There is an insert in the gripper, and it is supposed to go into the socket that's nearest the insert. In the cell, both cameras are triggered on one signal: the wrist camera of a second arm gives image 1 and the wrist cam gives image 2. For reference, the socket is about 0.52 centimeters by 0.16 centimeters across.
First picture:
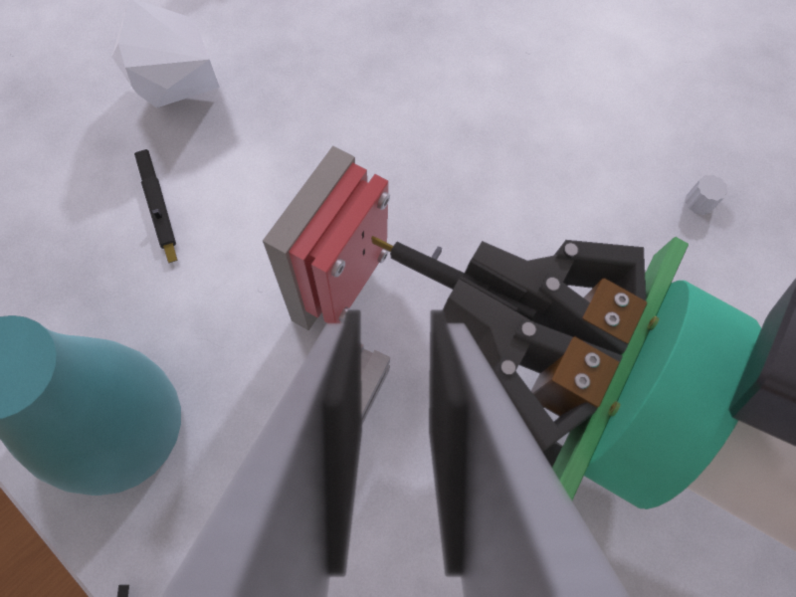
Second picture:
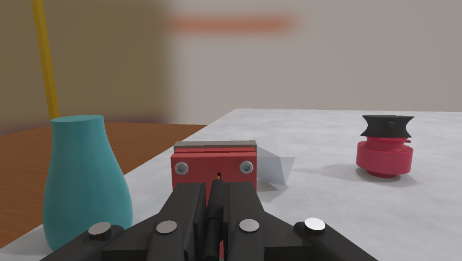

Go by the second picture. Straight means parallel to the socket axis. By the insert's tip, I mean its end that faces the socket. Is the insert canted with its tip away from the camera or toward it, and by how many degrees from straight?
Tip away from the camera, 4°
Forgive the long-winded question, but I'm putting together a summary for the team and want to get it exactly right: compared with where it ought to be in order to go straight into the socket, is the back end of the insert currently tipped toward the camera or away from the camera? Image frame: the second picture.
Toward
